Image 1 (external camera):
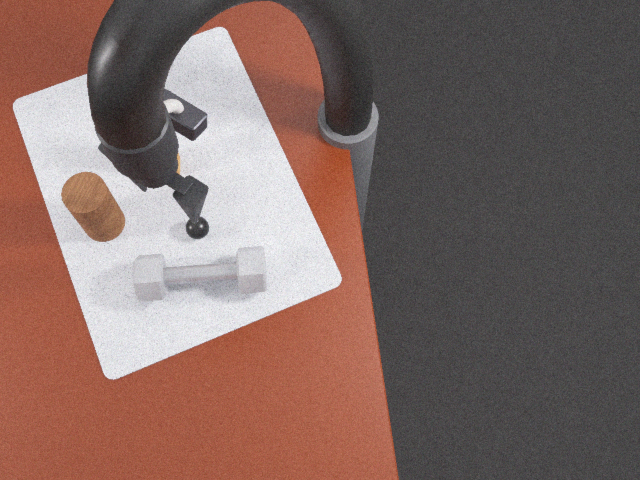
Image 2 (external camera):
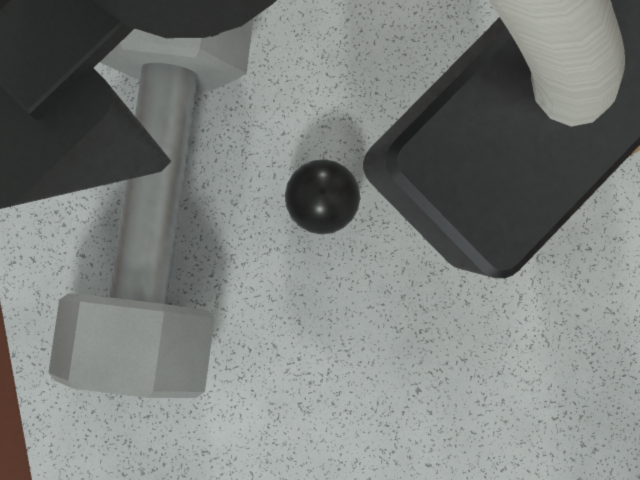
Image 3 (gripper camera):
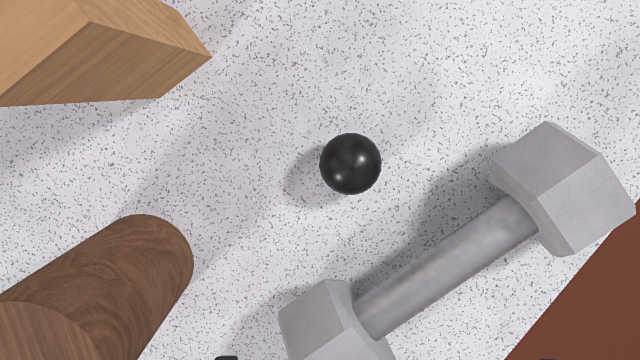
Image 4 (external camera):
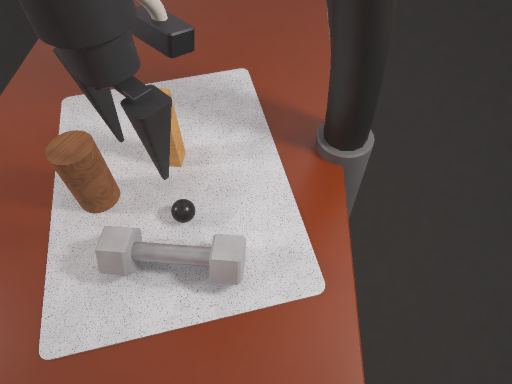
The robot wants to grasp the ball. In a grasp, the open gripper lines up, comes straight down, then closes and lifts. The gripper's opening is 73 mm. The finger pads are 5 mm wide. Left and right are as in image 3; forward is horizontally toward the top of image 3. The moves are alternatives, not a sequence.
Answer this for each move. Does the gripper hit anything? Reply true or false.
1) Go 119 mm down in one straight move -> false
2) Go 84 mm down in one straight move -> false
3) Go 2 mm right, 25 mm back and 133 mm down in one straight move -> true
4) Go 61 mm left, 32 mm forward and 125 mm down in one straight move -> true
